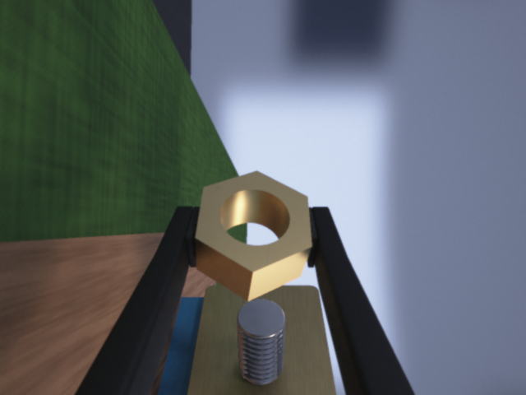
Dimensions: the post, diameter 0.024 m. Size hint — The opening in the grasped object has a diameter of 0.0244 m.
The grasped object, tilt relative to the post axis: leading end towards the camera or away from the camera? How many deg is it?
17.1° away

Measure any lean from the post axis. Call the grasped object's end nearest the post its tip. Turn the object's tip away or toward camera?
toward

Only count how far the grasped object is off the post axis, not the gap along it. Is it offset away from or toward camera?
Toward

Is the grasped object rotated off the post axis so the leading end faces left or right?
left

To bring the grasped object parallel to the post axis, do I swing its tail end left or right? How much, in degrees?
5.8° left

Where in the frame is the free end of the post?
(260, 316)

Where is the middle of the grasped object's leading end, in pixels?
(250, 248)

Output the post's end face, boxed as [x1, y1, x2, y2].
[238, 299, 283, 335]

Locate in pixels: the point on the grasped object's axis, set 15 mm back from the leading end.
(253, 224)

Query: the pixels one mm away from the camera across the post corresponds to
1.7

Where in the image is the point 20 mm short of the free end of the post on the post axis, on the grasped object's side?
(260, 286)

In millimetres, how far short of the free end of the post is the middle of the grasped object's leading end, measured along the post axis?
50.2 mm

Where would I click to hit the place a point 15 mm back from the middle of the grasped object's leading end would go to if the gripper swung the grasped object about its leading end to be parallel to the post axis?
(249, 216)

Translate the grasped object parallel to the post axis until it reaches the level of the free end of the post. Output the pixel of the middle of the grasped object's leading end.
(251, 333)
